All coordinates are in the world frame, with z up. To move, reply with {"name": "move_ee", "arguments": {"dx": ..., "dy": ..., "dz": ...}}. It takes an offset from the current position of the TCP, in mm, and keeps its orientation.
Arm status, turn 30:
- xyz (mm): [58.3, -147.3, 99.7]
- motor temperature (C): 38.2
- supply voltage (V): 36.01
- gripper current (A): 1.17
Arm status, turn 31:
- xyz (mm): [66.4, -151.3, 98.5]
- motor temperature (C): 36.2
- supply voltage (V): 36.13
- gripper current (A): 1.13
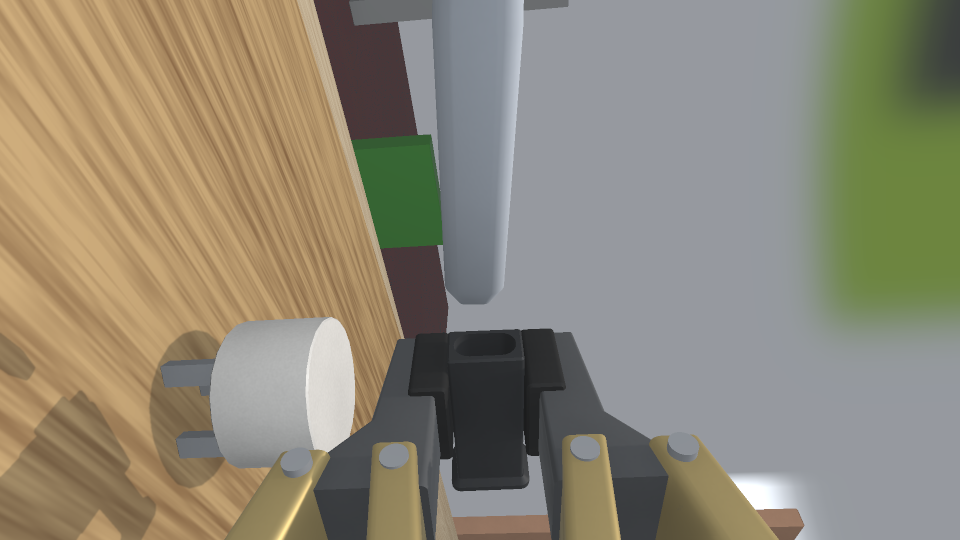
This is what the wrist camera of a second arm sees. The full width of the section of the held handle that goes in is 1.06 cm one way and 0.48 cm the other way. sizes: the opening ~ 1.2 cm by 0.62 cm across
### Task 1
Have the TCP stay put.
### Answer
{"name": "move_ee", "arguments": {"dx": 0.0, "dy": 0.0, "dz": 0.0}}
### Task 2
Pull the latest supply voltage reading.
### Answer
36.13 V
